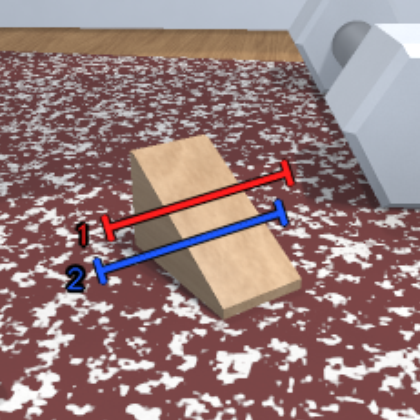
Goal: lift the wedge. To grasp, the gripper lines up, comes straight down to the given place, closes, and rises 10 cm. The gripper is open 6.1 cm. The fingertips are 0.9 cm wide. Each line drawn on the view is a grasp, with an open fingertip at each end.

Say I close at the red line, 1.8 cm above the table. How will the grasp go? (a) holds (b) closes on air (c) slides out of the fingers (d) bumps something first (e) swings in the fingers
a
